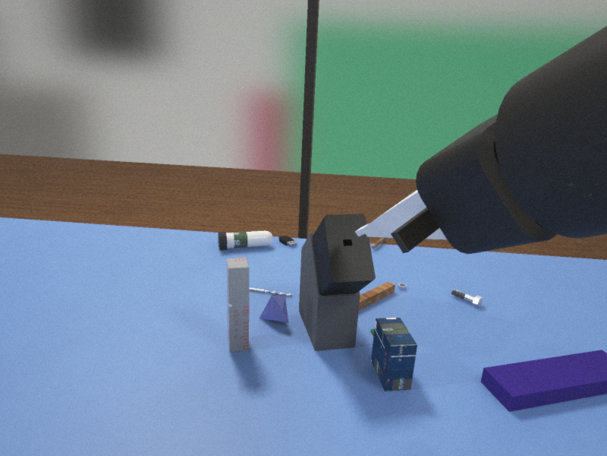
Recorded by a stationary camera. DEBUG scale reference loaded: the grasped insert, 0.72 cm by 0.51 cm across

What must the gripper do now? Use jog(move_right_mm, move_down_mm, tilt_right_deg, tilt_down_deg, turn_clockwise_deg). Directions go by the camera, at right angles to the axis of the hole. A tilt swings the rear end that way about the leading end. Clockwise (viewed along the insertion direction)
jog(-1.9, -0.8, -7, -8, 31)
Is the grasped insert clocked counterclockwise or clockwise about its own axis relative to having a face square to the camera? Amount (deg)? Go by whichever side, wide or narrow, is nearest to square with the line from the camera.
Unclear from this view: probably between 1° clockwise and 30° counterclockwise. A closer look or another angle would help.
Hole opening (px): (347, 242)
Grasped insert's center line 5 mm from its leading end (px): (362, 230)
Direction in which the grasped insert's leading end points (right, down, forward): [-0.31, 0.21, 0.93]
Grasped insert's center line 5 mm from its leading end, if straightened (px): (361, 230)
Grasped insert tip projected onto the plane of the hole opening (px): (349, 243)
